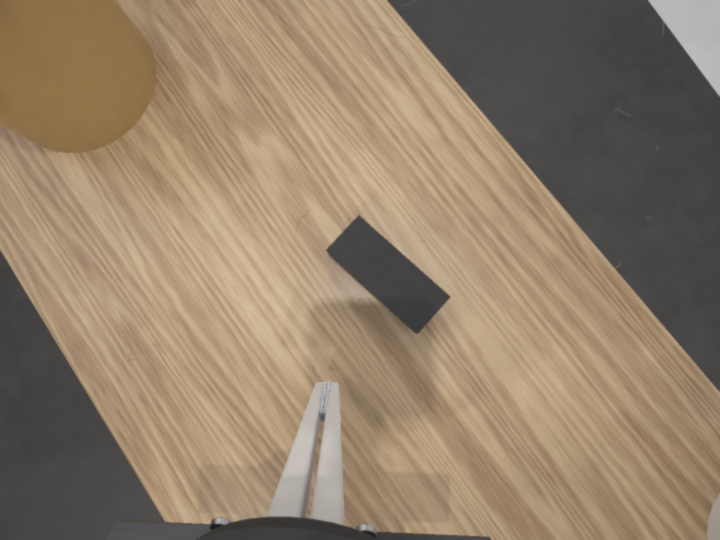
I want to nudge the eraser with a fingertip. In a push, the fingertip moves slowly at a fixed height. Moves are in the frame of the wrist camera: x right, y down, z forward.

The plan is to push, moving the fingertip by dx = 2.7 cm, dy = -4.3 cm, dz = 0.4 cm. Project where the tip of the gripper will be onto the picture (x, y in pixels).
[392, 280]

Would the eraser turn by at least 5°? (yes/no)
yes
